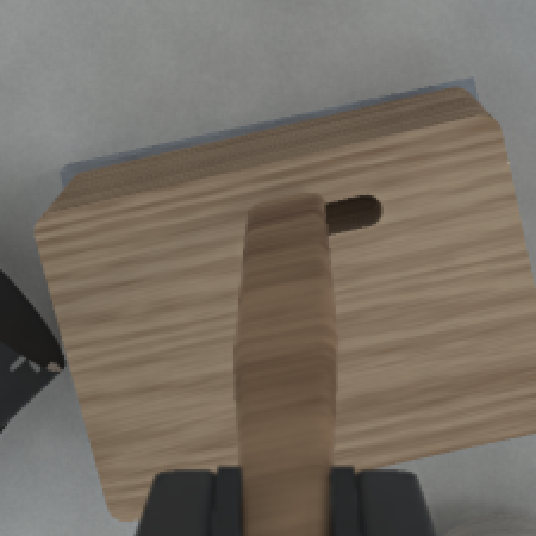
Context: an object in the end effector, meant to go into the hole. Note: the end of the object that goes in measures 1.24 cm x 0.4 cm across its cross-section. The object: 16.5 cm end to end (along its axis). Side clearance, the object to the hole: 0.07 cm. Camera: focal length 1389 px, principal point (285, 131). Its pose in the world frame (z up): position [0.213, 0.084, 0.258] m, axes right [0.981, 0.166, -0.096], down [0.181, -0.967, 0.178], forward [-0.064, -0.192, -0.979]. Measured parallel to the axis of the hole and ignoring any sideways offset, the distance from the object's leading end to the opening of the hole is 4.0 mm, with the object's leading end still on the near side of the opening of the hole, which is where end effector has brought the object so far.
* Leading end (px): (285, 203)
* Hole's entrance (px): (340, 216)
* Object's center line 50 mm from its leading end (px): (285, 312)
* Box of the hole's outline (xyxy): [299, 194, 382, 238]
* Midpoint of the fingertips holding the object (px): (285, 494)
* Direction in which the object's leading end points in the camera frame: [0.00, -0.22, 0.98]
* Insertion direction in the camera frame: [0.00, -0.16, 0.99]
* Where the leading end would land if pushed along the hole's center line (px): (286, 198)
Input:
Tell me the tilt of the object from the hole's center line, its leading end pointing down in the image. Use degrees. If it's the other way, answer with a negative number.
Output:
-4
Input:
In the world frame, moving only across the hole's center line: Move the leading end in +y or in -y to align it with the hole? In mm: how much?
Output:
-y, 1.5 mm
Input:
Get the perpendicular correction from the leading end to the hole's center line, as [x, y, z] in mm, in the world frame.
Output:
[9.2, -1.5, -0.8]
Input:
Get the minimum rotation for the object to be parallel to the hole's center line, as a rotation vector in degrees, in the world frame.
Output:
[-3, -1, 0]
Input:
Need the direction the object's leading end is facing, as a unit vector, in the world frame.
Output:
[-0.10, 0.02, -0.99]
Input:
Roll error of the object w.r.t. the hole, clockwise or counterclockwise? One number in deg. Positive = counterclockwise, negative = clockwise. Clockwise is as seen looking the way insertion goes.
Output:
-1
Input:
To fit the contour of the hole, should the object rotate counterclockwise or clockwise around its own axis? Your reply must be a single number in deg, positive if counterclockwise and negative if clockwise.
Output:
+1
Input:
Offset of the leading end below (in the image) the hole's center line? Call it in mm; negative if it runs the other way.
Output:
-3.0
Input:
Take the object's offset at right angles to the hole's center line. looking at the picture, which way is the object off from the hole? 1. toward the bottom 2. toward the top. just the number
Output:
2
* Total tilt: 4°
